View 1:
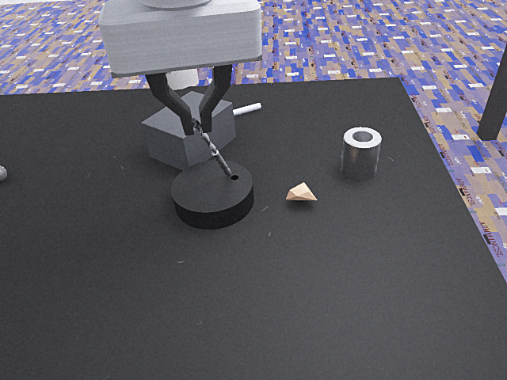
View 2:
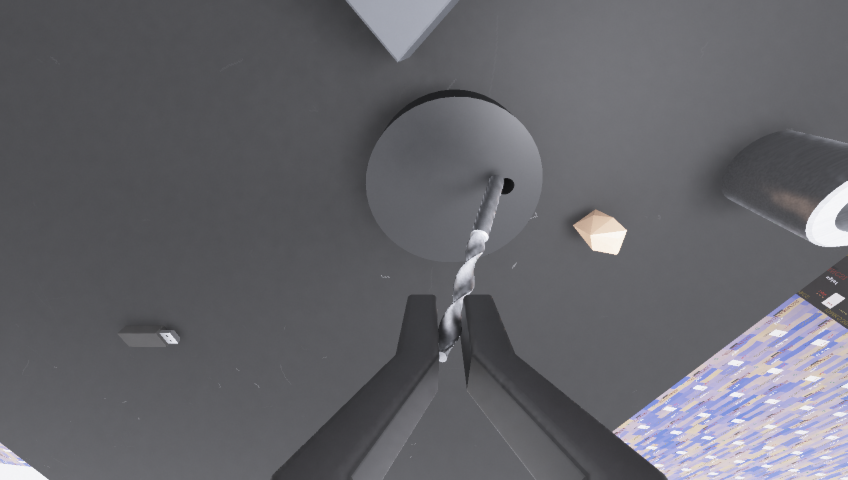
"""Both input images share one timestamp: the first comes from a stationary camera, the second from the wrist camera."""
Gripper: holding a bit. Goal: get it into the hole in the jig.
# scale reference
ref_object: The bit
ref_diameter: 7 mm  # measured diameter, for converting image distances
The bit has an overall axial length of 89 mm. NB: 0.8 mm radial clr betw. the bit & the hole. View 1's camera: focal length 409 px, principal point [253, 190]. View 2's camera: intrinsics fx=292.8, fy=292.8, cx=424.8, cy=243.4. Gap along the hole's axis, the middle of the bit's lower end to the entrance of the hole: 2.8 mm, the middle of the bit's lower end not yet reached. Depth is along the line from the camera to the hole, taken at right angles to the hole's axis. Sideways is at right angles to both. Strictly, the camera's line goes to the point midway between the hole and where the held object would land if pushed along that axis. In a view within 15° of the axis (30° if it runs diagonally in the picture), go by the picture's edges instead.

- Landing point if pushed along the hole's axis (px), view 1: [229, 176]
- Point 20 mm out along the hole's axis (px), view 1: [232, 162]
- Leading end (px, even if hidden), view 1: [229, 174]

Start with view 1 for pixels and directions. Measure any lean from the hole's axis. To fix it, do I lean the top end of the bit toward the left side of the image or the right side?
Right side

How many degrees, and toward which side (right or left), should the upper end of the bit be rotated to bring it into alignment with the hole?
16° to the right
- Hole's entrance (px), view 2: [505, 186]

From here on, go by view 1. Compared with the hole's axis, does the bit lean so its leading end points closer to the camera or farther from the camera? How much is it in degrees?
Farther, 14 degrees

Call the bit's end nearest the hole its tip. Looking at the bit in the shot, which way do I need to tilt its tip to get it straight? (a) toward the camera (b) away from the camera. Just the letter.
a
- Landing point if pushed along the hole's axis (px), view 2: [495, 178]
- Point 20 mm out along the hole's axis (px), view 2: [514, 204]

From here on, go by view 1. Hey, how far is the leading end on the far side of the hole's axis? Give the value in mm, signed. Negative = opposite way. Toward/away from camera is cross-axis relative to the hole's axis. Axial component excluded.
4

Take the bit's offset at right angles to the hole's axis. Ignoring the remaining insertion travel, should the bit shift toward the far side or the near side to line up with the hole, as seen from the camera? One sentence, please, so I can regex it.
It should shift toward the near side.
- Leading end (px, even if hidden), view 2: [496, 180]
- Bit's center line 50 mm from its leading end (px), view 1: [210, 146]

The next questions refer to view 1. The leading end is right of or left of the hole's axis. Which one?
Left

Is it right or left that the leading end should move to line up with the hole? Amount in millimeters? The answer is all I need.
Right, 6 mm
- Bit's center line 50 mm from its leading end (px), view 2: [473, 256]
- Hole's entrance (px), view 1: [234, 177]
